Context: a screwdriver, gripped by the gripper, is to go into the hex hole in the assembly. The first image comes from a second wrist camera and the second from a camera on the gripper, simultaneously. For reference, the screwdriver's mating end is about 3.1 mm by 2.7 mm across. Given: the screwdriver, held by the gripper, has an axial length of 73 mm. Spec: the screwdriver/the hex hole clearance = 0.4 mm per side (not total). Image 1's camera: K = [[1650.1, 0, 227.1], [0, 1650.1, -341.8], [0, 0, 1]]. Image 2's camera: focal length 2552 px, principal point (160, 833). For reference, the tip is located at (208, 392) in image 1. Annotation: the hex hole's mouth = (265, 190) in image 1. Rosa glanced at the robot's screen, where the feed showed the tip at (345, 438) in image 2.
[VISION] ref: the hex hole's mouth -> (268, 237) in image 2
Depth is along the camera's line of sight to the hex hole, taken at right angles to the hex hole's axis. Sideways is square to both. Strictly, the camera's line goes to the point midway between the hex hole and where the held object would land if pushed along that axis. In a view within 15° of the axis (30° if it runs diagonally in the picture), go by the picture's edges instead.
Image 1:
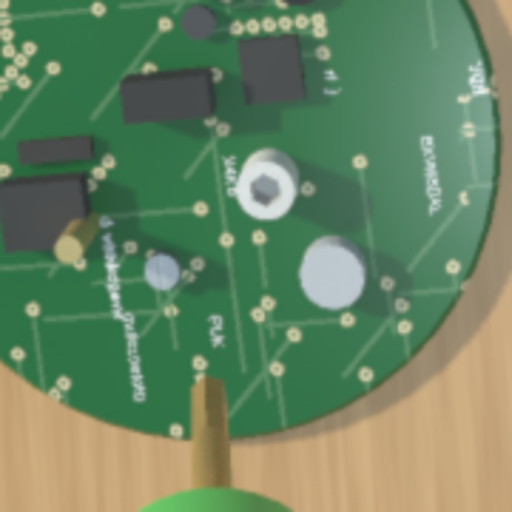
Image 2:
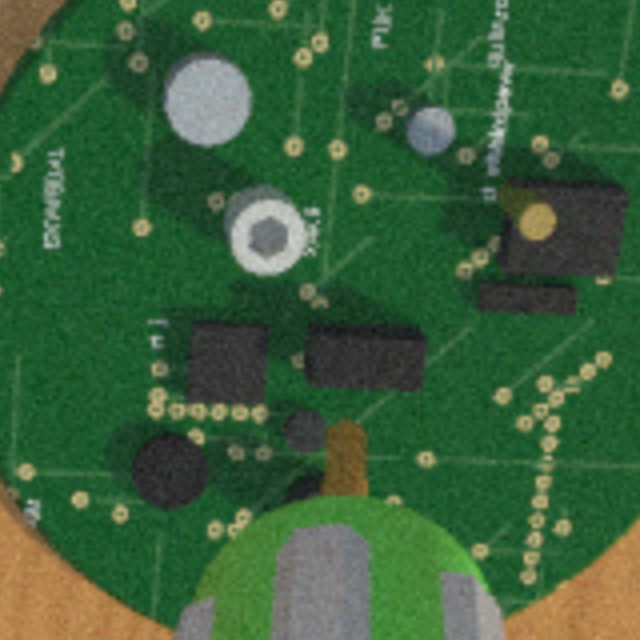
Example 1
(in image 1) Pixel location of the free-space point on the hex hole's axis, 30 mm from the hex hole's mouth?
(225, 291)
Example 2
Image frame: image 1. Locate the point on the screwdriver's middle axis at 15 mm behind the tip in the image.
(210, 476)
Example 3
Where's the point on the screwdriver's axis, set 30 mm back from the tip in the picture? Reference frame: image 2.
(342, 603)
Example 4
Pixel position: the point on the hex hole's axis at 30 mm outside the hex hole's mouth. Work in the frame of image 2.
(323, 343)
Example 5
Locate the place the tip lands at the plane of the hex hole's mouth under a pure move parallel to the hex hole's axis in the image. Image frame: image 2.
(245, 235)
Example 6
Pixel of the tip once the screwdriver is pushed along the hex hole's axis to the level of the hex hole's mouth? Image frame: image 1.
(283, 190)
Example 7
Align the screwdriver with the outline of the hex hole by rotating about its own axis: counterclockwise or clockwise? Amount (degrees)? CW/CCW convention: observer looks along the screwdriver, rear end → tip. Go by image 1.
Clockwise, 5.4 degrees
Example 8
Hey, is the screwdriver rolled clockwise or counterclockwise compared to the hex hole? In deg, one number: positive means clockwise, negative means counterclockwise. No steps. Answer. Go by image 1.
-5.4
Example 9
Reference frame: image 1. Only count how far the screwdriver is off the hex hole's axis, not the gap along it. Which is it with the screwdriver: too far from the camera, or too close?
Too close to the camera, 0.9 mm.
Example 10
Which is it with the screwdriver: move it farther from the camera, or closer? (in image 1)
Move it farther from the camera, 0.9 mm.
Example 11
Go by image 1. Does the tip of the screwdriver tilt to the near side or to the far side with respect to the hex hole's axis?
Far side
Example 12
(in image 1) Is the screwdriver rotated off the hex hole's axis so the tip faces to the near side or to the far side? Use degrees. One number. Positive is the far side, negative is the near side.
5.1
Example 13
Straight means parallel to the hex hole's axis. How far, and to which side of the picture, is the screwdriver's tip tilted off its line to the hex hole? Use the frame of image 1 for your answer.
9.0° to the left
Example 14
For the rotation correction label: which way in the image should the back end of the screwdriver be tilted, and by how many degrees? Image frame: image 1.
Left, 9.0°
